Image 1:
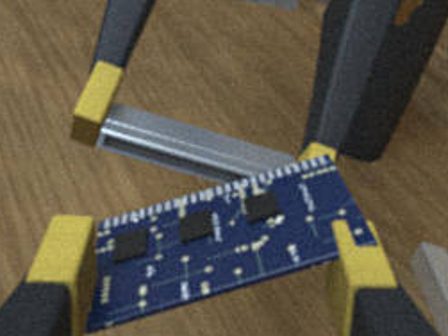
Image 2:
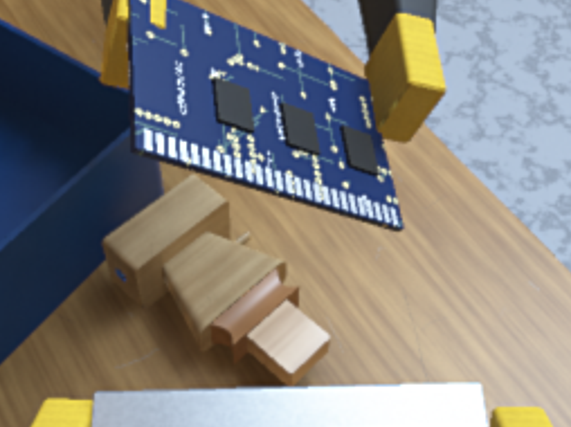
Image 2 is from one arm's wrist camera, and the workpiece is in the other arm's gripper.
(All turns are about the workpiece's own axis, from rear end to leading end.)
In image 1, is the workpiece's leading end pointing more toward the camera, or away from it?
away
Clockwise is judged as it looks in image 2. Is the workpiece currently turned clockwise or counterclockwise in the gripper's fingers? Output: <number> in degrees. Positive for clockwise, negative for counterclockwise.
17
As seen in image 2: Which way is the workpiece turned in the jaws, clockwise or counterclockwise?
clockwise
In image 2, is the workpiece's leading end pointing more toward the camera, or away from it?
toward
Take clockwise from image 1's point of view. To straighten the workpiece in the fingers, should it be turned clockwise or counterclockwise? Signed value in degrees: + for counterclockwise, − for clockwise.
-17
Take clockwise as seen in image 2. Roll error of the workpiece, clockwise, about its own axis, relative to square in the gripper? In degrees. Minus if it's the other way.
17
